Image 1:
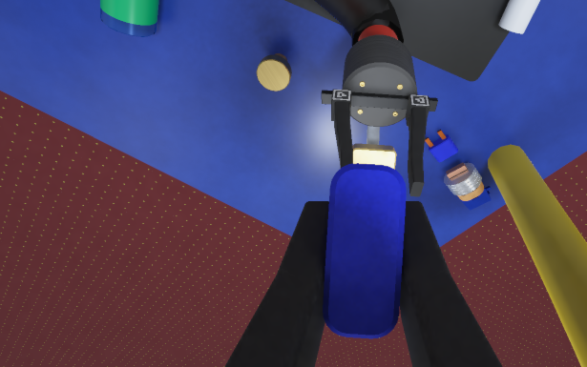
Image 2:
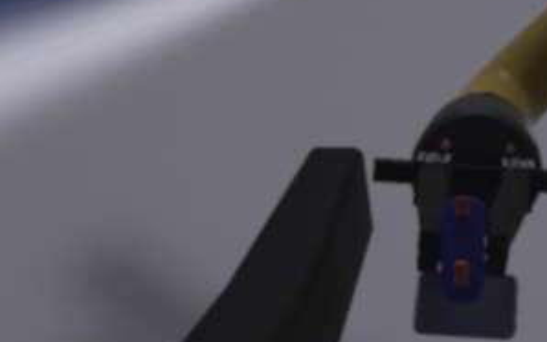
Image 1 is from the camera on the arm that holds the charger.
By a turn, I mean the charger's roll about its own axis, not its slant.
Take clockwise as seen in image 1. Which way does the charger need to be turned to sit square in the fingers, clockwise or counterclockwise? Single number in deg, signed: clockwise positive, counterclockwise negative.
-3.4
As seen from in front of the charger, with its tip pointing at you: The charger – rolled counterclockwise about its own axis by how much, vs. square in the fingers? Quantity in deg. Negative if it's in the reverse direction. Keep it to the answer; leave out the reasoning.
3.4
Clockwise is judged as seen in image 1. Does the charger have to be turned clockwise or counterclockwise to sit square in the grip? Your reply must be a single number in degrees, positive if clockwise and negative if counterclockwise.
-3.4
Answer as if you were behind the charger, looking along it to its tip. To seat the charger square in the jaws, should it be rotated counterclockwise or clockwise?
Counterclockwise
